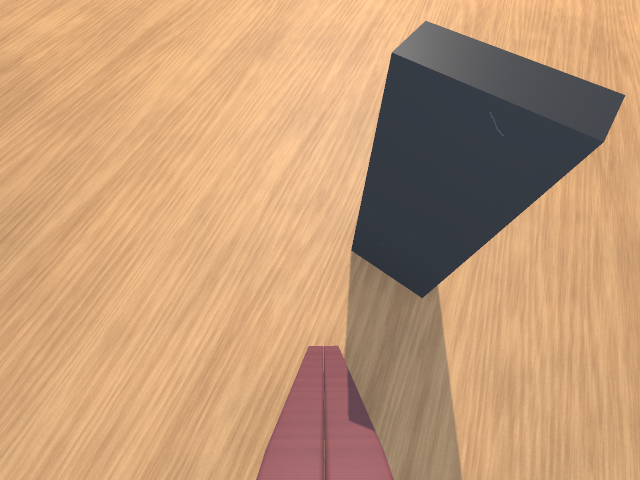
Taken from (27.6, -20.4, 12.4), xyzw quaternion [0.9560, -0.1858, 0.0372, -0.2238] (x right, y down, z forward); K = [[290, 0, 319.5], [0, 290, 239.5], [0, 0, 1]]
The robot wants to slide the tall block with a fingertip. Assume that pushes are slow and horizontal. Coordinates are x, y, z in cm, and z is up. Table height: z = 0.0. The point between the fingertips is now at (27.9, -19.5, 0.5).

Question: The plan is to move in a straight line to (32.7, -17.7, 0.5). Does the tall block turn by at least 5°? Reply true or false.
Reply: true

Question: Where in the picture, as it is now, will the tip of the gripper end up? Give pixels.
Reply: (411, 268)

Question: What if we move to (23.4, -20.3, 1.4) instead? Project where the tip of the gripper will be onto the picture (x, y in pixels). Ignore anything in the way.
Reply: (202, 434)
